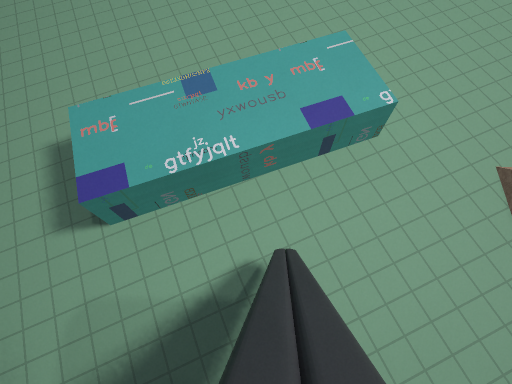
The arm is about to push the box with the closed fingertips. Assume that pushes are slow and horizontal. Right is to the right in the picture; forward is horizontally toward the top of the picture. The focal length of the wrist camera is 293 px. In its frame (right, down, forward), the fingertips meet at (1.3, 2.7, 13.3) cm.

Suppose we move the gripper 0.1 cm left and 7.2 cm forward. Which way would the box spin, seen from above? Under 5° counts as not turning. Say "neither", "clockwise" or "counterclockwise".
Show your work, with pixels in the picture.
The push goes from (284, 252) to (278, 123).
In the picture, it goes mostly up.
The center of mass is at (233, 122).
The push's line passes right of the center of mass.
Pushing up, right of the center of mass, turns it counterclockwise.
Answer: counterclockwise
